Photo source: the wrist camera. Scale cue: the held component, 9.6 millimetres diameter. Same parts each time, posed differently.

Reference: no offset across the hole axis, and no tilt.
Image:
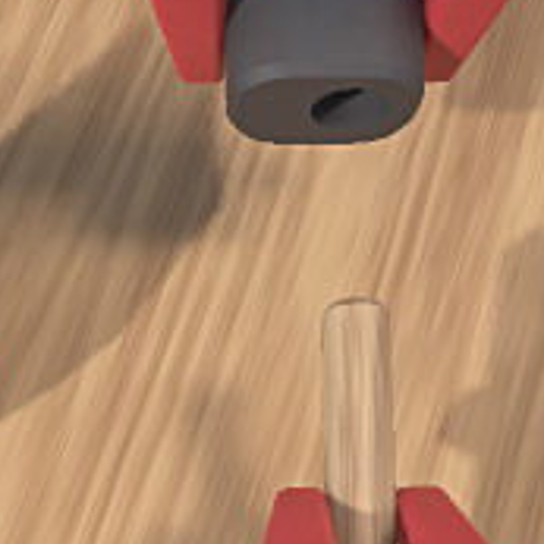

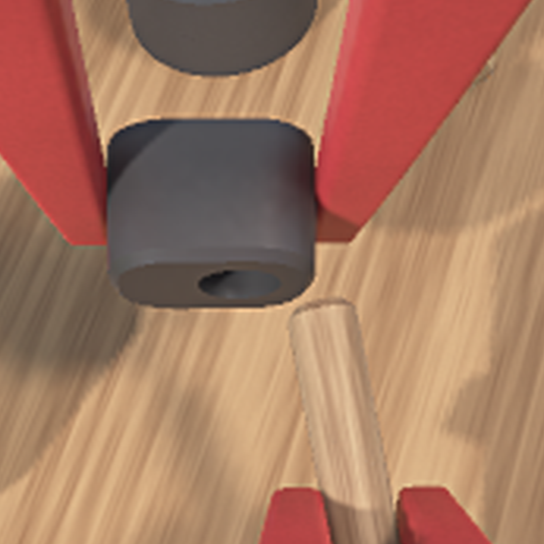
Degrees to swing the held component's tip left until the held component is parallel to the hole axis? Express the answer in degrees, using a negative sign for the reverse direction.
-9.8

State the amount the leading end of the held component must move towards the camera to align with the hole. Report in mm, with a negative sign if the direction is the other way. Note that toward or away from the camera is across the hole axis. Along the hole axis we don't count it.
3.2

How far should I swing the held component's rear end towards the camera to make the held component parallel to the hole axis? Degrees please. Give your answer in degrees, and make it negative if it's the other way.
5.6

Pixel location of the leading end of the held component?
(319, 304)

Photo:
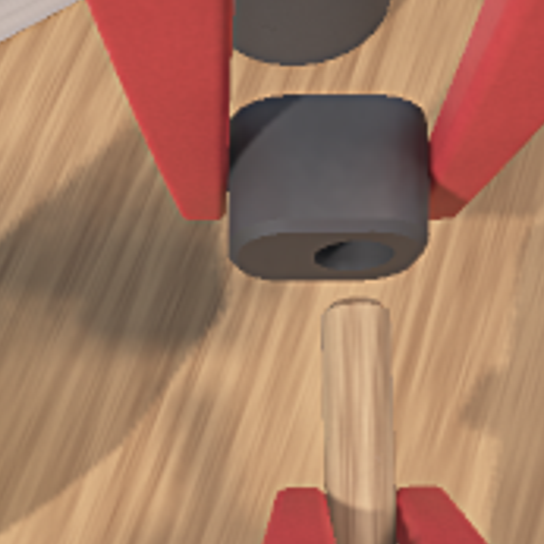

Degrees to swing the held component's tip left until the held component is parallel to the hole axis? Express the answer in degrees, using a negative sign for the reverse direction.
-0.3

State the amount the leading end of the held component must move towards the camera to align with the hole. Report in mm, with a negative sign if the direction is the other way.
0.1

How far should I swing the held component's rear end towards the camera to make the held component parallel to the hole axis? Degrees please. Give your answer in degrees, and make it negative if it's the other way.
-0.2

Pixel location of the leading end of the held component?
(355, 305)

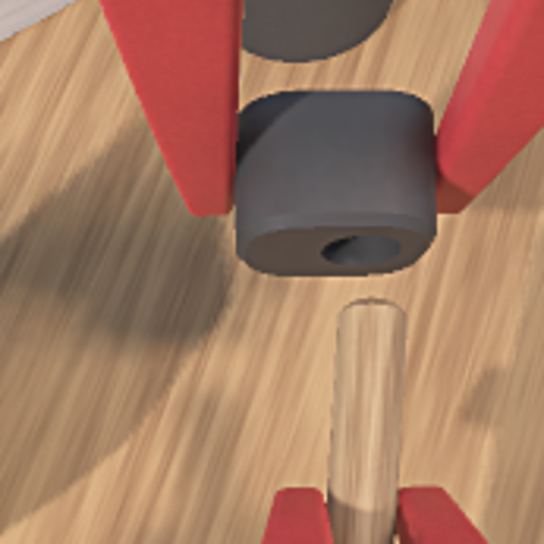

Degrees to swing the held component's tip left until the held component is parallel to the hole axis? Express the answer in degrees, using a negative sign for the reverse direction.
4.7

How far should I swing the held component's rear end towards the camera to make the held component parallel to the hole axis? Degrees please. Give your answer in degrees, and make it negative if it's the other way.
-1.6

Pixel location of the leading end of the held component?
(373, 306)

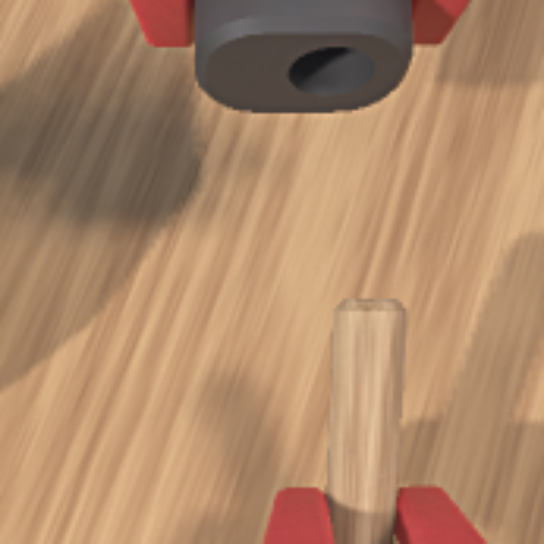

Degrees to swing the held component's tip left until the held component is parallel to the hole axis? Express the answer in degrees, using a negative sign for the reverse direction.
4.2

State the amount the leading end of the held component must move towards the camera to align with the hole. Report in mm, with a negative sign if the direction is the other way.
4.1

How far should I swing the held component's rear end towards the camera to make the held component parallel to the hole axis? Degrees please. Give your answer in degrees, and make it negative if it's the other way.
20.6

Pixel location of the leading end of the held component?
(371, 299)

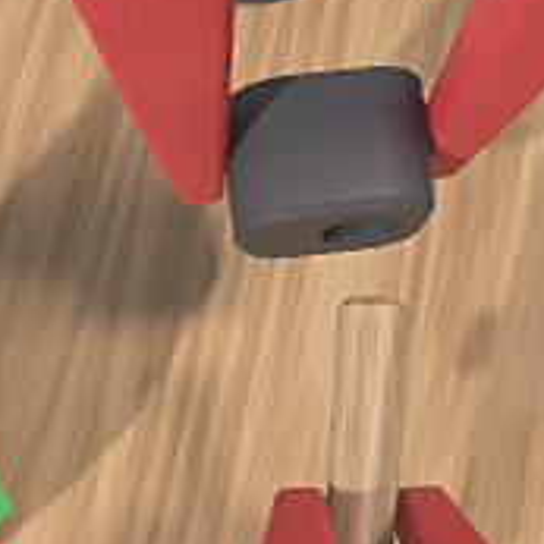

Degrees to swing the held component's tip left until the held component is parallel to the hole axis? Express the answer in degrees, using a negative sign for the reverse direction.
9.9

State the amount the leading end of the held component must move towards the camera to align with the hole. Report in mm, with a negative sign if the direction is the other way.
-5.4

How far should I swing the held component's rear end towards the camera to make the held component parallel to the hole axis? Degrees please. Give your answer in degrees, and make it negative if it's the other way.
3.8

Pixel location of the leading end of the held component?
(373, 298)

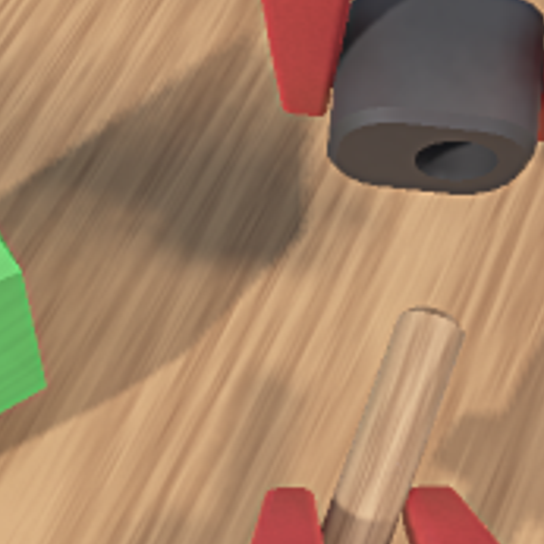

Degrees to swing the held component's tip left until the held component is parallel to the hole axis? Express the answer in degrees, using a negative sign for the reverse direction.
14.1

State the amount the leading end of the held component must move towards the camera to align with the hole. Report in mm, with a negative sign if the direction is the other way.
4.1

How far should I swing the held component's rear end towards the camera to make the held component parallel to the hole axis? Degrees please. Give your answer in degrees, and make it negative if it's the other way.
-2.6

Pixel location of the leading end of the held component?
(434, 317)

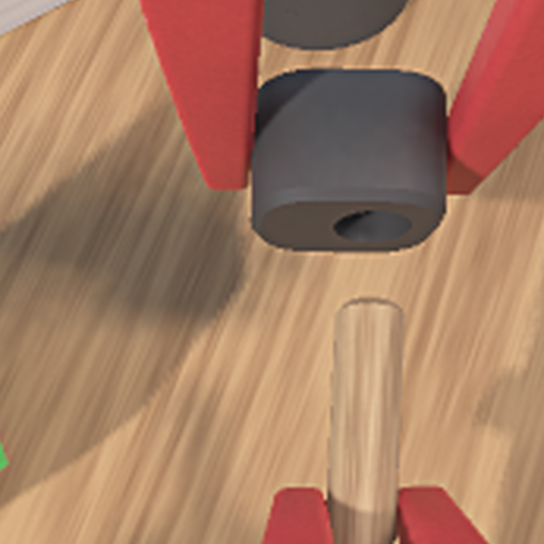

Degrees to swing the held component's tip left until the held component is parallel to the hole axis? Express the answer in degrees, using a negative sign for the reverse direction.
2.4

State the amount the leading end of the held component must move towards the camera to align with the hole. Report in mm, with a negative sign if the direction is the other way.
-5.0

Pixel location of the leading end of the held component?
(370, 305)
